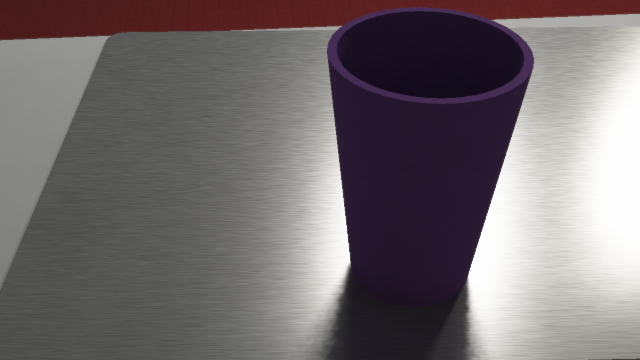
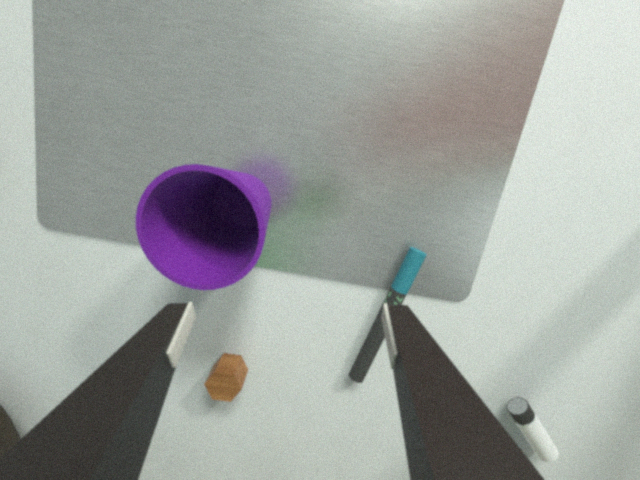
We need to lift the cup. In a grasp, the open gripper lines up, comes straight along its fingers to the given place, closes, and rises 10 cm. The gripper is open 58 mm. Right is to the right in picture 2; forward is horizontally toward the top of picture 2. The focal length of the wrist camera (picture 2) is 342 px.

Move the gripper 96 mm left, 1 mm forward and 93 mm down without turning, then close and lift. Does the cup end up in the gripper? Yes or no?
No

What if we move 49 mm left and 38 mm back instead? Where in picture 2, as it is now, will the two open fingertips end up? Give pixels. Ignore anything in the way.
(59, 412) and (231, 414)

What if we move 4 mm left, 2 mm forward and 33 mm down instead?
(213, 266) and (358, 267)
